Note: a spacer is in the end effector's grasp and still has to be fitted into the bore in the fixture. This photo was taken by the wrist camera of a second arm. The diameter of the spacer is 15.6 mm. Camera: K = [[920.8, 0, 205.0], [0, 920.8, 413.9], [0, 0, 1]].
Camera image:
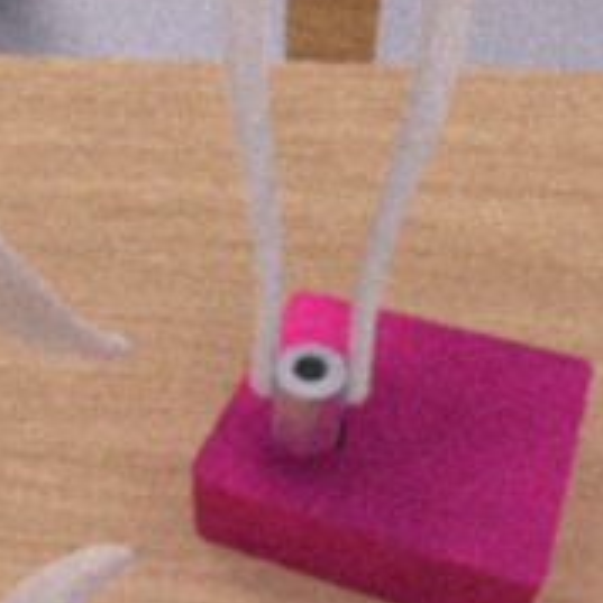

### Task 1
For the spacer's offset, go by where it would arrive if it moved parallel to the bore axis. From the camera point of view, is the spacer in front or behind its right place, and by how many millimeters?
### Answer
In front, 4.0 mm
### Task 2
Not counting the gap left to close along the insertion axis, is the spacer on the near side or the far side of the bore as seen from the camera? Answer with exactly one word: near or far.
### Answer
near
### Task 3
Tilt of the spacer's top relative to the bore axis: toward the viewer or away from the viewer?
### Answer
toward
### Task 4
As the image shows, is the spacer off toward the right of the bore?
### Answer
No
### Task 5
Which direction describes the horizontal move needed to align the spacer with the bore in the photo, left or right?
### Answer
Right
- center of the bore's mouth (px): (313, 428)
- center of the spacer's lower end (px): (305, 428)
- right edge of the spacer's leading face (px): (339, 431)
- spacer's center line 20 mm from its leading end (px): (310, 372)
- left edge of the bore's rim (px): (280, 426)
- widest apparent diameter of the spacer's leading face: 67 px
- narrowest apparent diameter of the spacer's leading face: 52 px
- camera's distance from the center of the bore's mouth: 22.1 cm
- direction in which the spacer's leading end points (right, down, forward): [0.04, 0.62, 0.78]
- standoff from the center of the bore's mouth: 3.9 mm
